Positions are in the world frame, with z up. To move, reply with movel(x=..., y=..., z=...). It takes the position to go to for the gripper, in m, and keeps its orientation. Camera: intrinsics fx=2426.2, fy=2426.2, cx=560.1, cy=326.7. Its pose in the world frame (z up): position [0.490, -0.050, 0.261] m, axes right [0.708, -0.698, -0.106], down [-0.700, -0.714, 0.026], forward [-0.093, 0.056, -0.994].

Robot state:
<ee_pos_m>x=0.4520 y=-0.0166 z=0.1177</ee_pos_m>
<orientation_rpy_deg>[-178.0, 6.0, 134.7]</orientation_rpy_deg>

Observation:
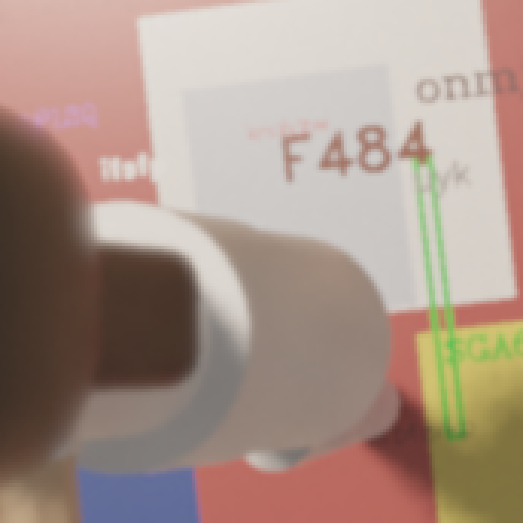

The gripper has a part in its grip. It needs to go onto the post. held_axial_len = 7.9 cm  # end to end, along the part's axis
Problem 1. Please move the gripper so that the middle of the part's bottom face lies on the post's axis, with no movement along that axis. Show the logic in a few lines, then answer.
Now at x=0.4520 y=-0.0166 z=0.1177
Move by x=-0.0067 y=-0.0042 z=0.0000
x: 0.4520 - 0.0067 = 0.4453
y: -0.0166 - 0.0042 = -0.0208
z: 0.1177 + 0.0000 = 0.1177
=> movel(x=0.4453, y=-0.0208, z=0.1177)
